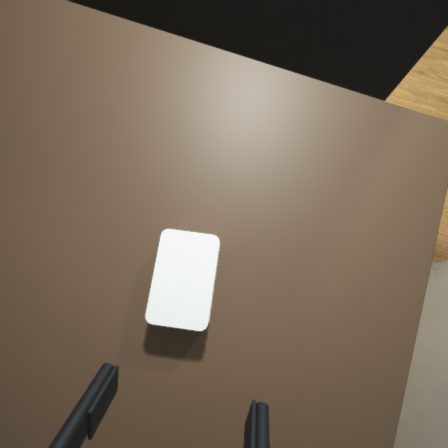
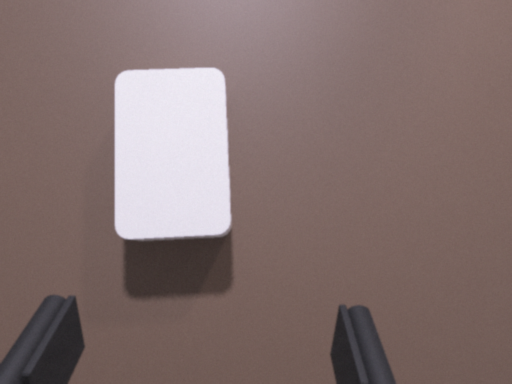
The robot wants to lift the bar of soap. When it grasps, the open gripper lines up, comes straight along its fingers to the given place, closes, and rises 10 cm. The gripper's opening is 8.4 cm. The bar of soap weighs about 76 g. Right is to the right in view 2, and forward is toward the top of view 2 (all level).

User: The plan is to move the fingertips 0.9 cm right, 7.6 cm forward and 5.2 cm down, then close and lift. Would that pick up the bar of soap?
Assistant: No.
